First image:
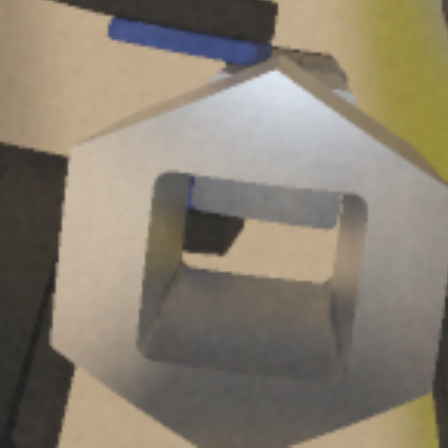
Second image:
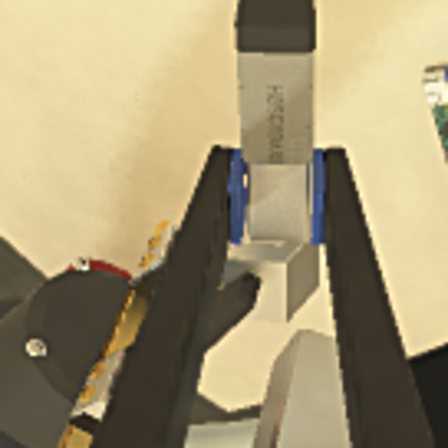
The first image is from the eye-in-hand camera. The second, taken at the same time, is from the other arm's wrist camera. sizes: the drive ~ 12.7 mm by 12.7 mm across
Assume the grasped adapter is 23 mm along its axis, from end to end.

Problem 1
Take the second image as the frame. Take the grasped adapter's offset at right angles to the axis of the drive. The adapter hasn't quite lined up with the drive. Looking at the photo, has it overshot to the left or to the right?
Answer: It has overshot to the left.
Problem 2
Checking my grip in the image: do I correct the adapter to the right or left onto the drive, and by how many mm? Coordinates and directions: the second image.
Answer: Right, 5.0 mm
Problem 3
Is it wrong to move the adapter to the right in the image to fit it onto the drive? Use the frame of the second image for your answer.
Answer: No
